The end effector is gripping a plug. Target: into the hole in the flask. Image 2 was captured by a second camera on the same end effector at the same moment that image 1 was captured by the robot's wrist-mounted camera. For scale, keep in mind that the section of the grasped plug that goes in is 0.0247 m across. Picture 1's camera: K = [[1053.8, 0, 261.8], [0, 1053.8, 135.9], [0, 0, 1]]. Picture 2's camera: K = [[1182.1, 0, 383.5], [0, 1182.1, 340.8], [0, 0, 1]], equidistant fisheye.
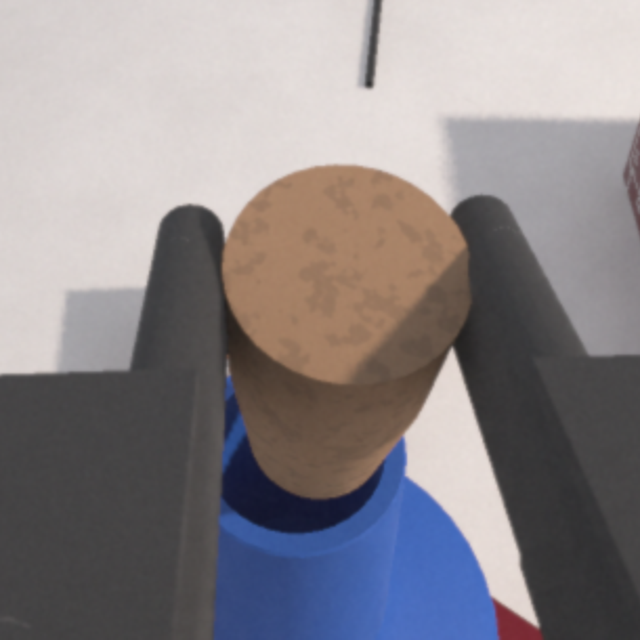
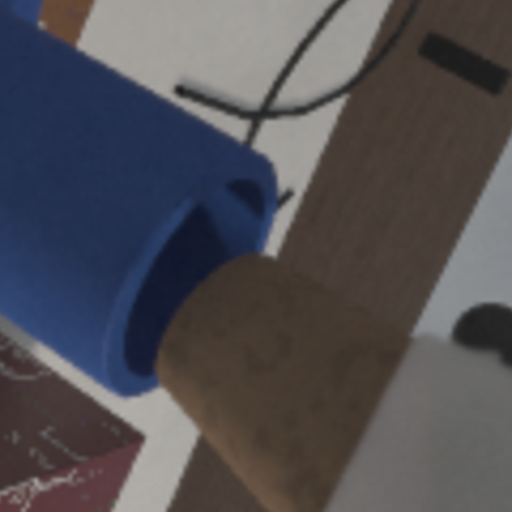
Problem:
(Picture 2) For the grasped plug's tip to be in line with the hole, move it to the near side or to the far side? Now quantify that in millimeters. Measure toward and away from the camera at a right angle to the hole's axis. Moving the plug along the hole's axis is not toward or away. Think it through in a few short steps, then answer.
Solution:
Picture 2: tip at (220, 324), hole at (197, 279)
Picture 1: tip at (317, 429), hole at (295, 447)
Let g be the gap along the axis, d the offset away from picture 2's camera, and s the offset downward in picture 2
s ≈ 2.8 mm
In picture 2 it looks 4.9 mm out along the axis: 0.93 g + 0.38 d = 4.9
In picture 1 it looks 2.4 mm out along the axis: 0.5 g + 0.82 d - 0.29 s = 2.4
Solving: g = 4.9 mm, d = 0.9 mm
Answer: 0.9 mm to the near side
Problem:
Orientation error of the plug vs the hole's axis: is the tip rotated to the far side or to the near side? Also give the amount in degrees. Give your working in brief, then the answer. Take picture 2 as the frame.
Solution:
If it were straight, the plug would be seen about 70° from end-on
It's seen about 62° from end-on
Its tail end leans 70 - 62 = 8° to the near side, so its tip points to the far side
Answer: 8 degrees to the far side
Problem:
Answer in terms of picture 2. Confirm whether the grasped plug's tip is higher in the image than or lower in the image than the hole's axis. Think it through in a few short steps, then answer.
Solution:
Tip at (220, 324), hole at (197, 279)
Gap along the axis ≈ 4.9 mm
Pushed straight in, it lands at (186, 302)
Its miss has a component of 25.3 px toward the bottom of the picture
Scale that way ≈ 8.94 px/mm
Offset = 25.3 / 8.94 = 2.8 mm
Answer: lower
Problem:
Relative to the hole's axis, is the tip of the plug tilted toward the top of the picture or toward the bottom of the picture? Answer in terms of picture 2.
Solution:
up
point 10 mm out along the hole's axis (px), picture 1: (295, 409)
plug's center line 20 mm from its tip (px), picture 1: (328, 369)
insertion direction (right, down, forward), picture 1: [0.02, 0.73, 0.69]
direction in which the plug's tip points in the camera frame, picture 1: [-0.03, 0.60, 0.80]
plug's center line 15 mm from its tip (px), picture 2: (317, 404)
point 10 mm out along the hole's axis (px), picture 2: (269, 325)
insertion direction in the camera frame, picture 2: [-0.83, -0.51, 0.22]
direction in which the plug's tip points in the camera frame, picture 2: [-0.74, -0.57, 0.36]
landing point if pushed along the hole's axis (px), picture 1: (316, 448)
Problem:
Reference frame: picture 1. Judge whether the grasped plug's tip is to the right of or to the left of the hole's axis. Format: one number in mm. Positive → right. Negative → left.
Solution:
3.0
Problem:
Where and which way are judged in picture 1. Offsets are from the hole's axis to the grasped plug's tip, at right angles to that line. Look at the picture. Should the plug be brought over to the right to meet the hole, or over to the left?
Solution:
left
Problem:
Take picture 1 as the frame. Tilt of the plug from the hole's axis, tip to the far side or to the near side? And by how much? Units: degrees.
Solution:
10 degrees to the far side
